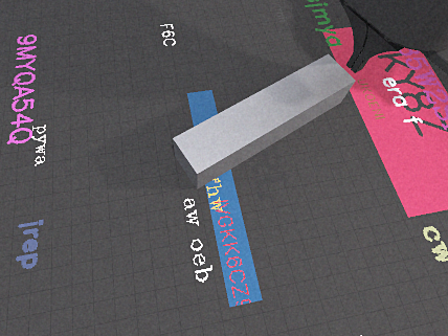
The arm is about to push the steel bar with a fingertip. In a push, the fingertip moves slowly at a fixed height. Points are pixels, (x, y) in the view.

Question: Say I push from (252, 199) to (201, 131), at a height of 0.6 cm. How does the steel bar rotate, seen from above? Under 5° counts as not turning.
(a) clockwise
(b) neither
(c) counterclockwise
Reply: a
